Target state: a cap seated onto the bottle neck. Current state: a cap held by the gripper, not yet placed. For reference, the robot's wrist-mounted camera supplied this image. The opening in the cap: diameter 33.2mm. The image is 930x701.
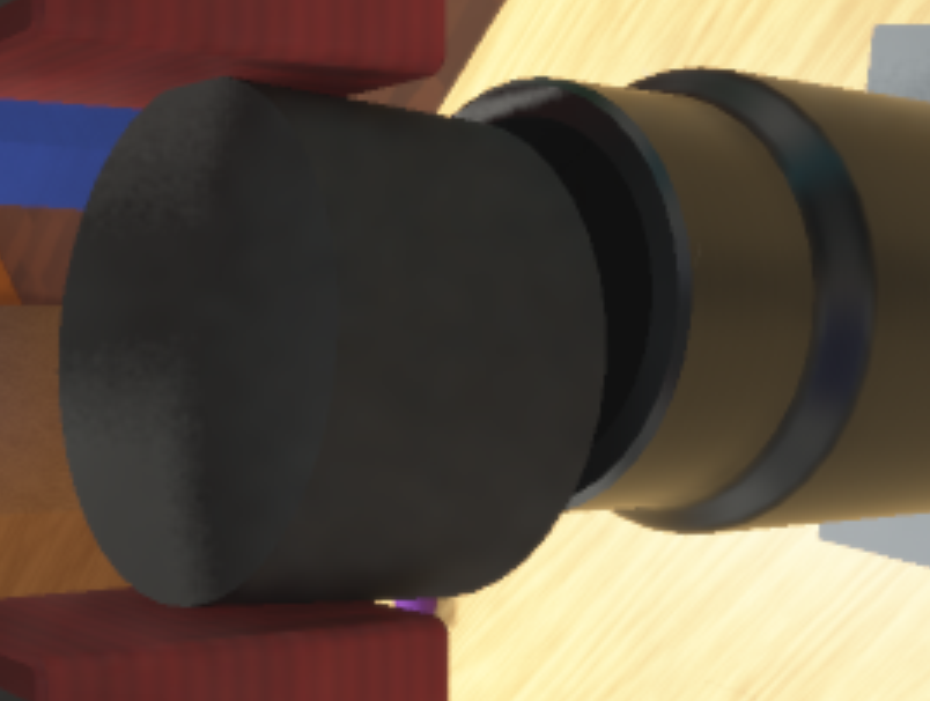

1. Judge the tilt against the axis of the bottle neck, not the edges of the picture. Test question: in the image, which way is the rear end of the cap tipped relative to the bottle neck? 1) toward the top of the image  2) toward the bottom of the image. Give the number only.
1

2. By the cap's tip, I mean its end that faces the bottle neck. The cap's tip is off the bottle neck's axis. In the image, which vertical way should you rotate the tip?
Up

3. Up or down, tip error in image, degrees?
Down 3°

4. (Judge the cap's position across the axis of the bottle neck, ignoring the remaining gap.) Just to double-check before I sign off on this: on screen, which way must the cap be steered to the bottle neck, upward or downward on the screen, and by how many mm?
Upward, 4.7 mm

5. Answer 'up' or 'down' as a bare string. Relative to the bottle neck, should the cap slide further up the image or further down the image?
up

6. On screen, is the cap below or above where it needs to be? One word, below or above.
below

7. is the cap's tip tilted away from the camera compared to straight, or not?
no

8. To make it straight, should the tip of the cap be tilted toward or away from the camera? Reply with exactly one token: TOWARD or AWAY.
AWAY

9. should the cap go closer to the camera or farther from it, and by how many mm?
closer to the camera, 4.6 mm

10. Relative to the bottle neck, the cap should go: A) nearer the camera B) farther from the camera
A

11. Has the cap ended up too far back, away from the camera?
Yes
